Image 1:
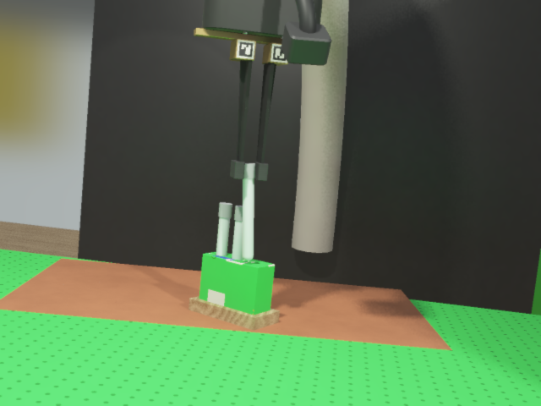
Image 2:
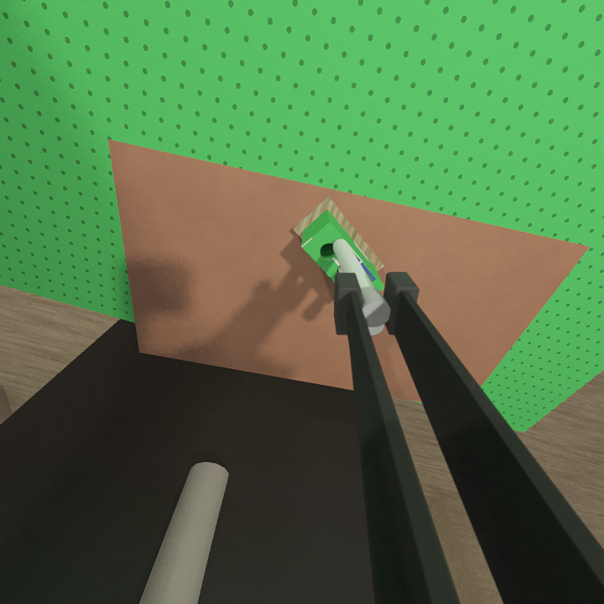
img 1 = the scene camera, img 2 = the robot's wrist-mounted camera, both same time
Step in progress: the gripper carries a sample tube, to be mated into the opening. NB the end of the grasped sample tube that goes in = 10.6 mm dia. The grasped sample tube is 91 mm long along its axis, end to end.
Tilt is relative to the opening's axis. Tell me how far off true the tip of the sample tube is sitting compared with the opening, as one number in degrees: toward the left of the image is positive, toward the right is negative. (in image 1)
-5°

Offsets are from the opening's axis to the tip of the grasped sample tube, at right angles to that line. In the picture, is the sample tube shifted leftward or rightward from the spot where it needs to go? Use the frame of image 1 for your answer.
It's shifted leftward.

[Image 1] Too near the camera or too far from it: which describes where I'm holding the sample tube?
Too near the camera.

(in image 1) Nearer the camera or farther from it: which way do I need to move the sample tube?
Farther from it.
